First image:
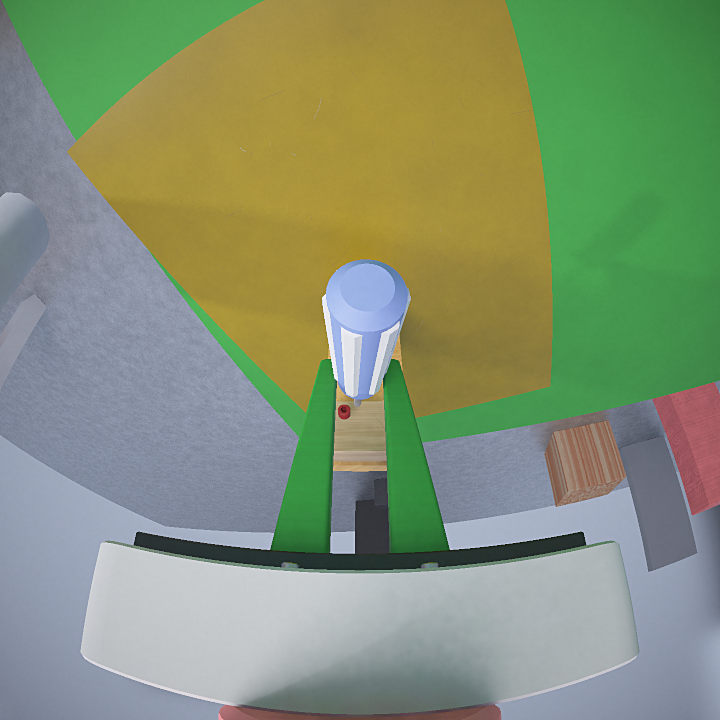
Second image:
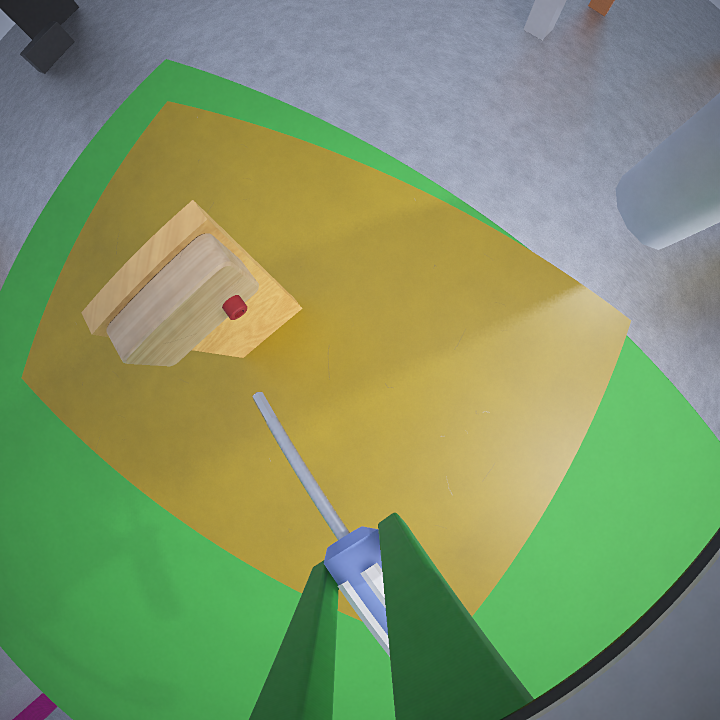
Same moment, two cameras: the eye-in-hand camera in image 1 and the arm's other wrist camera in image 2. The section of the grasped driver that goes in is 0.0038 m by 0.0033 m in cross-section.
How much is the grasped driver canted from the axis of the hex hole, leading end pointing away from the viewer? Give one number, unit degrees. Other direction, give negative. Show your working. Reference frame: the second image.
If it were straight, the grasped driver would be seen about 81° from end-on
It's seen about 62° from end-on
Its rear end leans 81 - 62 = 19° toward the viewer, so its leading end points away from the viewer
=> 19

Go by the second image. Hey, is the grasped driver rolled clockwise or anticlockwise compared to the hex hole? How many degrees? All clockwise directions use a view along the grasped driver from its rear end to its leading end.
Can't tell exactly from this view: probably between 27° clockwise and 11° anticlockwise. A closer look or another angle would help.

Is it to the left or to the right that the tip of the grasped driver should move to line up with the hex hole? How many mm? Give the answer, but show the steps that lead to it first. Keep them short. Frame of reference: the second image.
Leading end at (257,394), hex hole at (239,313)
Gap along the axis ≈ 28.8 mm
Pushed straight in, it lands at (206,323)
Its miss has a component of 32.8 px to the left
Scale that way ≈ 2.94 px/mm
Offset = 32.8 / 2.94 = 11.2 mm
=> 11.2 mm right

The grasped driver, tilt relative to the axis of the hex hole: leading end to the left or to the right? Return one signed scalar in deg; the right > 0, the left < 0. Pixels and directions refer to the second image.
6

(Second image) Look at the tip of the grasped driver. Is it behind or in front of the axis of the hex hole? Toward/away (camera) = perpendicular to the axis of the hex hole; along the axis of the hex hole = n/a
In front

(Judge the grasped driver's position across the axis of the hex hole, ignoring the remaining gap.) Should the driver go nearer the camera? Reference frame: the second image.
No
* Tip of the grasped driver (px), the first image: (357,403)
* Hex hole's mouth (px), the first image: (344,409)
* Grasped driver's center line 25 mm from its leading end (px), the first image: (358,393)
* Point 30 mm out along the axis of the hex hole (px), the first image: (342,380)
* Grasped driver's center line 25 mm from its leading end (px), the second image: (296,462)
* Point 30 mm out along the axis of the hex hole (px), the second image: (289,380)
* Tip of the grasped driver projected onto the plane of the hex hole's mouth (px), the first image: (357,429)

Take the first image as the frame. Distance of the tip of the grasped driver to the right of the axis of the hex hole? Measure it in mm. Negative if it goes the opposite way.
7.6

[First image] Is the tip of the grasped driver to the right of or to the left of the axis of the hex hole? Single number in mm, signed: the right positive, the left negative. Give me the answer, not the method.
7.6
